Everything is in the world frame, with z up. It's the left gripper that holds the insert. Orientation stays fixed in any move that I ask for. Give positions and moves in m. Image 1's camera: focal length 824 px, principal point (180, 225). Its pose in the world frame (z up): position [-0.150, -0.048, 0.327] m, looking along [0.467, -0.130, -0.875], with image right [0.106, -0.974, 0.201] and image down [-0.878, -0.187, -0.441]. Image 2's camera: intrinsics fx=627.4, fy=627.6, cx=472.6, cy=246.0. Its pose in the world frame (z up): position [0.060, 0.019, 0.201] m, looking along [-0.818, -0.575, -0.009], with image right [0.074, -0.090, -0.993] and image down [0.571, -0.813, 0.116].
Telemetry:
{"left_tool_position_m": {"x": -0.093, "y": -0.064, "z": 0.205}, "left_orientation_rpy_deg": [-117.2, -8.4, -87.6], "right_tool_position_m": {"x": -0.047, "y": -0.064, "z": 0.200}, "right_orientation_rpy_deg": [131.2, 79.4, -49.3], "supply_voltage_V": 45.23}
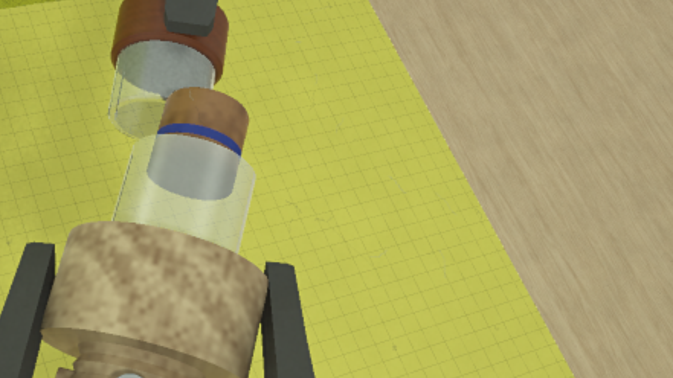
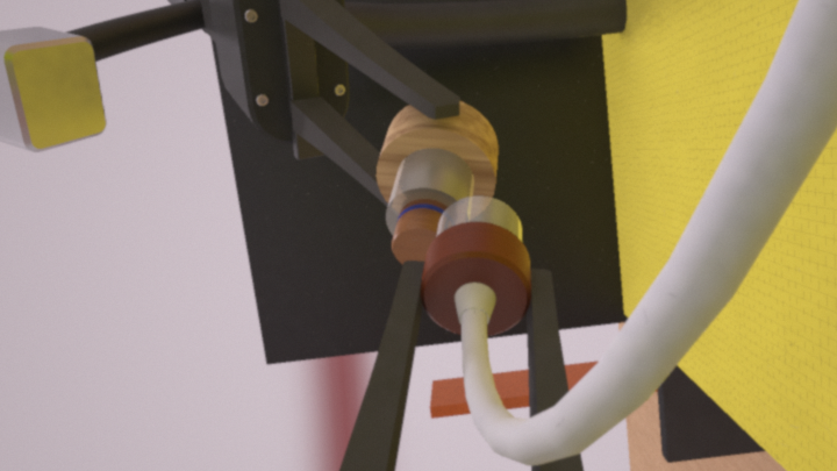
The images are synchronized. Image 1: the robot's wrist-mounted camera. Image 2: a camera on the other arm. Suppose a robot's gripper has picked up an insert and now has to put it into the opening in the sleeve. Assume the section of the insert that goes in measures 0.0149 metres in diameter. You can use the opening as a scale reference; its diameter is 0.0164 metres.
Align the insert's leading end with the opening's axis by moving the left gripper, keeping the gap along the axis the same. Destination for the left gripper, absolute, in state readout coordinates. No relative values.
{"x": -0.091, "y": -0.057, "z": 0.190}
